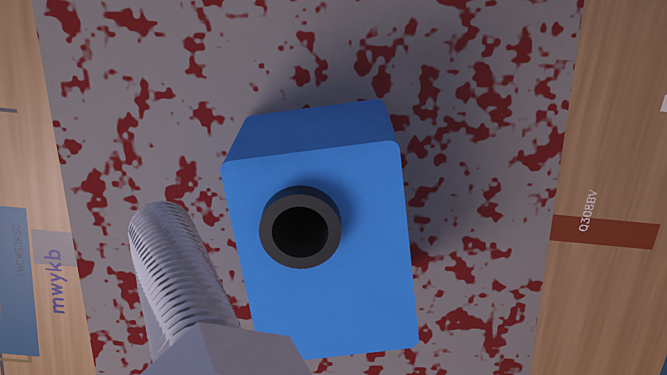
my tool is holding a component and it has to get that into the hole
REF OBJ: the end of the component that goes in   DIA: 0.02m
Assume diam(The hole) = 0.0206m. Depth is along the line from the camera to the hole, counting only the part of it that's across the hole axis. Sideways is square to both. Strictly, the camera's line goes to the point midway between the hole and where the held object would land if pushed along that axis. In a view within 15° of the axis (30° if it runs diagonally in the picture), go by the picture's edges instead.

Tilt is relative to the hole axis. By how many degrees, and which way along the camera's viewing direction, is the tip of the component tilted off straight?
10° away from the camera
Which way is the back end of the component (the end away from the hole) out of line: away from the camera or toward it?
Toward it
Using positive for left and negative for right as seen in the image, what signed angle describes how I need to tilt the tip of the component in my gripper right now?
-19°
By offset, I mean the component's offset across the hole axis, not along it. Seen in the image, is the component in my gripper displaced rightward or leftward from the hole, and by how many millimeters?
Leftward, 44.0 mm
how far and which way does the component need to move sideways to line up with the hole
44.0 mm right
